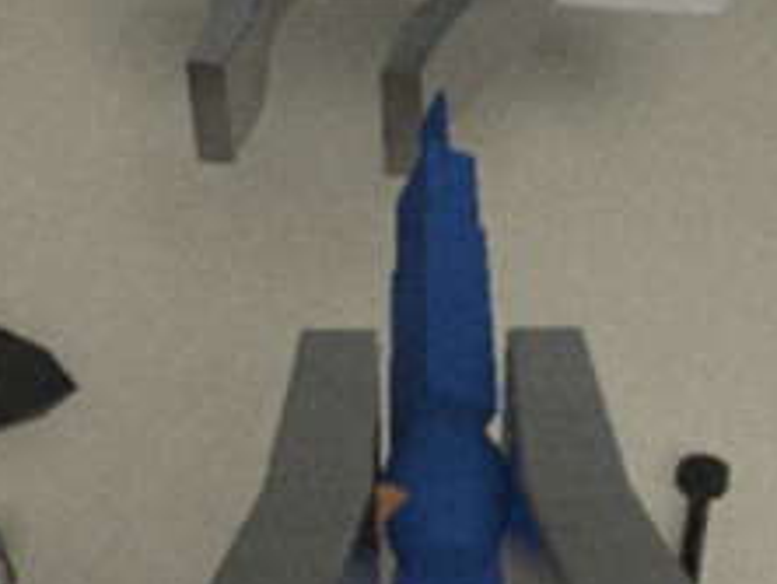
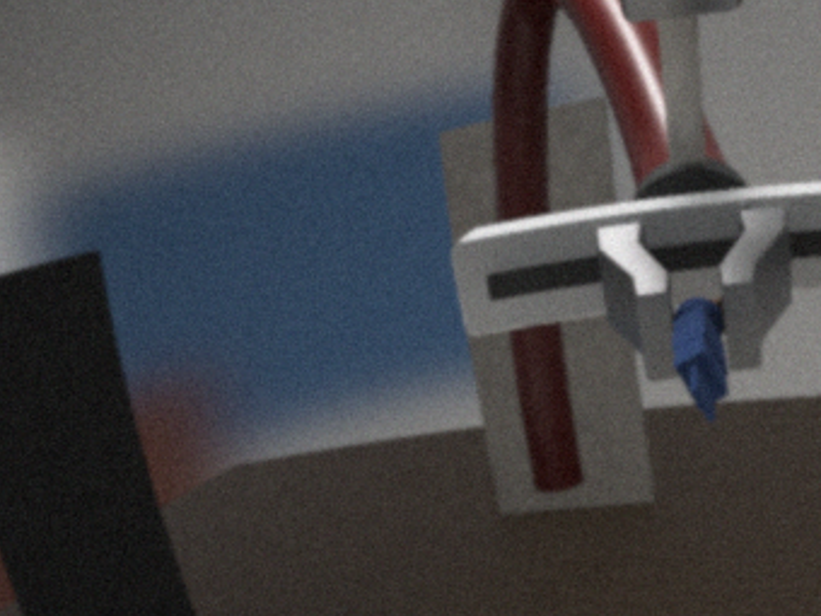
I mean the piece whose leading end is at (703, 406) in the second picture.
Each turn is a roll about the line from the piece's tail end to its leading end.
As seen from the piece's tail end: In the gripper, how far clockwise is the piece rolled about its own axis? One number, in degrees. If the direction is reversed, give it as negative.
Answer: 22
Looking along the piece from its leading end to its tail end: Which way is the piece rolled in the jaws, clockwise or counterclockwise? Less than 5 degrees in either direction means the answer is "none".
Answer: Counterclockwise
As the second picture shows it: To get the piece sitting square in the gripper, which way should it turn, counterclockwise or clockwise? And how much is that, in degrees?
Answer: Clockwise, 22 degrees
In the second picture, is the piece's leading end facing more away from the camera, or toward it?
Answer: Toward
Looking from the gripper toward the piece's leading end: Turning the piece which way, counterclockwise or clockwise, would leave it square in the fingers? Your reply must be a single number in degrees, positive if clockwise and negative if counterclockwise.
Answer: -22
